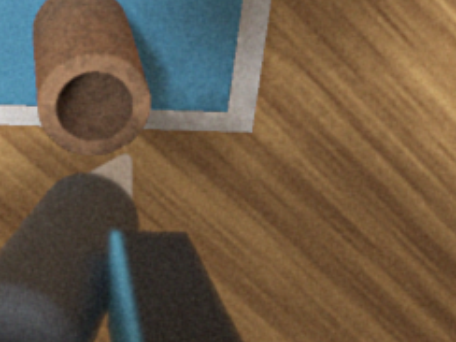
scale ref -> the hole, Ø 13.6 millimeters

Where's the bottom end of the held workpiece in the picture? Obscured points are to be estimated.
(125, 160)
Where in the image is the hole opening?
(94, 106)
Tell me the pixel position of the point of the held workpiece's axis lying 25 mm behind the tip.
(97, 206)
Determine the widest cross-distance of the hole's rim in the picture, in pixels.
78
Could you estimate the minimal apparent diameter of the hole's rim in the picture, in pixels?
69
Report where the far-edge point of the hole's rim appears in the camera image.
(101, 140)
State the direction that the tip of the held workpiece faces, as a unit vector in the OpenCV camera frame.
[0.24, -0.12, 0.96]
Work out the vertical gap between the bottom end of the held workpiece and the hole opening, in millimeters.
25.5
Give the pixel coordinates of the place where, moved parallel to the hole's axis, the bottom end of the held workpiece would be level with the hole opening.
(109, 87)
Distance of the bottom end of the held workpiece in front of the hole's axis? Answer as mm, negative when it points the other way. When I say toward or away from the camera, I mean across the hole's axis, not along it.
+3.0
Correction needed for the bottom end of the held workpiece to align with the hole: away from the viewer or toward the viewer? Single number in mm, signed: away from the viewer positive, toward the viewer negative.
+3.0
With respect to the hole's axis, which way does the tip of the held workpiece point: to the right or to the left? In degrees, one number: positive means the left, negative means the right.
-11
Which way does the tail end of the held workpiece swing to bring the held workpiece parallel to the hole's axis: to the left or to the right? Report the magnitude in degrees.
11° right
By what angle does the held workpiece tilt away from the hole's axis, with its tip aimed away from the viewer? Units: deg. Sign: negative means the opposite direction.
+18
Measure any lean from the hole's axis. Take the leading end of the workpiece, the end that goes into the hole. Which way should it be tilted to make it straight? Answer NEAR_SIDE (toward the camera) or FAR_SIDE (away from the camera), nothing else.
NEAR_SIDE
